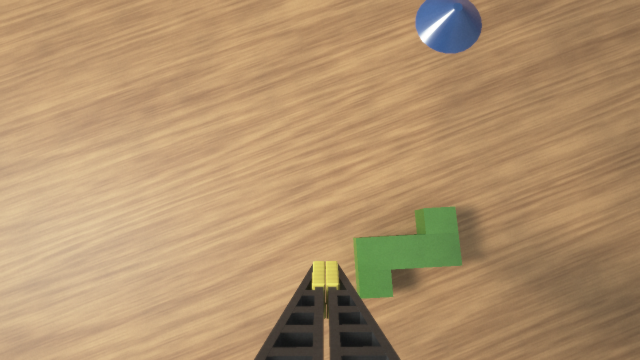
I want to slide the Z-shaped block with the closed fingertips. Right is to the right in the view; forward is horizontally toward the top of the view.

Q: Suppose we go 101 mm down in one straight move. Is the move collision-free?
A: Yes
